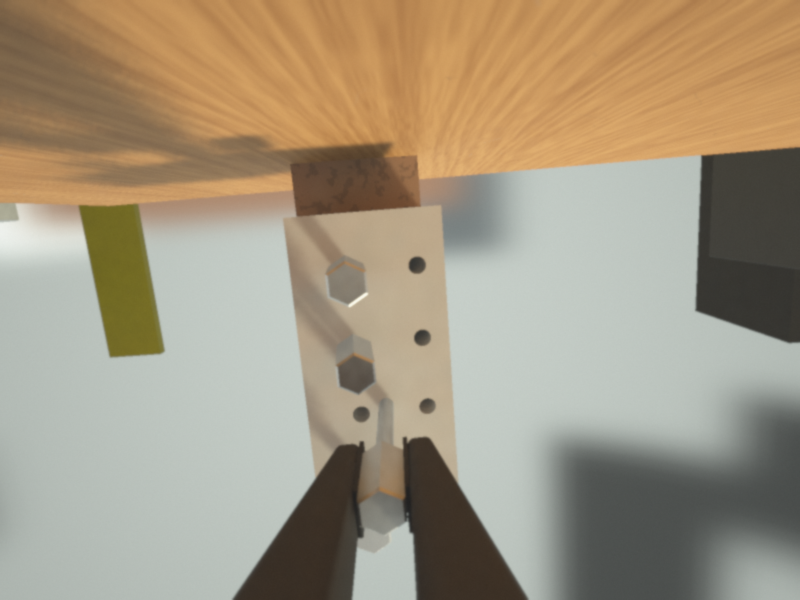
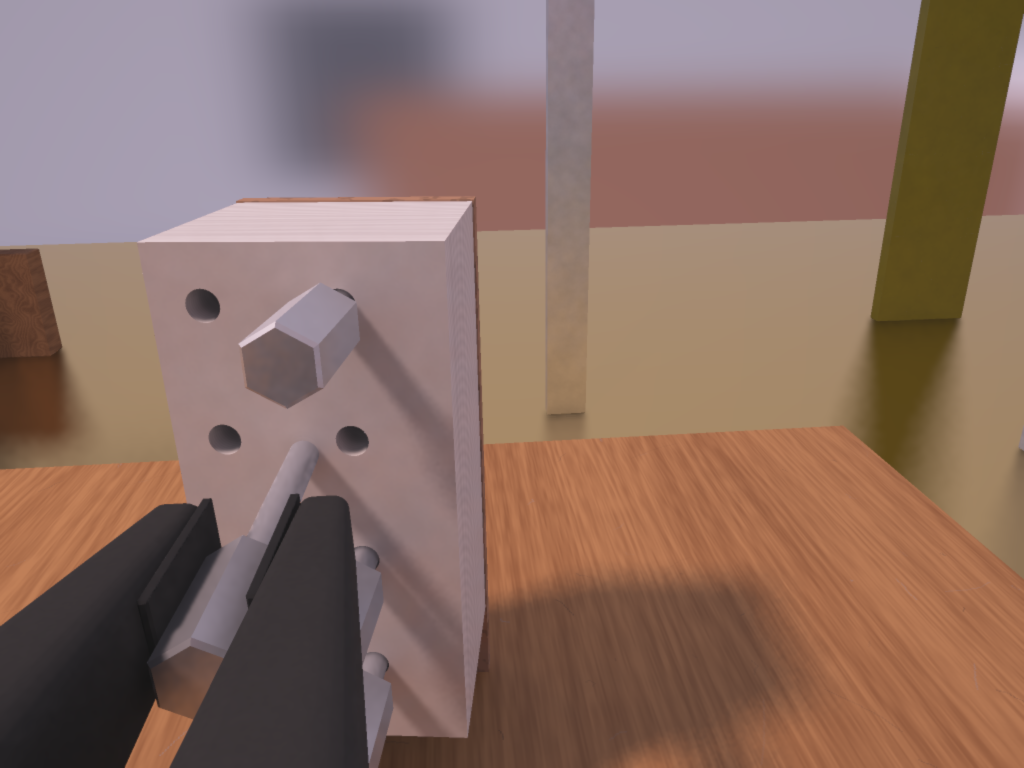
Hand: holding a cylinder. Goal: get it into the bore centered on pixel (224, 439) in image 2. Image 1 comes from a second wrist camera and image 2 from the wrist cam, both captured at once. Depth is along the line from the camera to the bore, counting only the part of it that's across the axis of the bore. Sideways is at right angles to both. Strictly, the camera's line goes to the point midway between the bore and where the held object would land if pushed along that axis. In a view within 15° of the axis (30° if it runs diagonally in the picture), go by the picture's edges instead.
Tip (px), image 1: (386, 405)
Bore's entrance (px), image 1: (427, 406)
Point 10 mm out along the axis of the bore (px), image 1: (433, 420)
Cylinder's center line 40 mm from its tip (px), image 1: (383, 483)
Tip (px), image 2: (304, 453)
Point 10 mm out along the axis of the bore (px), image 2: (197, 469)
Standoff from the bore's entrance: 0.4 mm
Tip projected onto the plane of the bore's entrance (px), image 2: (304, 452)
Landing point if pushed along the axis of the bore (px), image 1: (386, 404)

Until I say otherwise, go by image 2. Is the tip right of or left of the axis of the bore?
Right

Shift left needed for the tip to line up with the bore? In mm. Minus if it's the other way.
10.8

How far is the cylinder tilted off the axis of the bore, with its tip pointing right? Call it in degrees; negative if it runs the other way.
-4.3

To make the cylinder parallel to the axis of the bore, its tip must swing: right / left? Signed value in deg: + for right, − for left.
4.3

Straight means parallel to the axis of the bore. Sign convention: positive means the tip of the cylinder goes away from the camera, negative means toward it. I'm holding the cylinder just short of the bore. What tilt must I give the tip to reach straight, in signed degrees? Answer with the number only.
-4.0

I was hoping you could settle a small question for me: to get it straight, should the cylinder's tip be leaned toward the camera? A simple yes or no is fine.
Yes
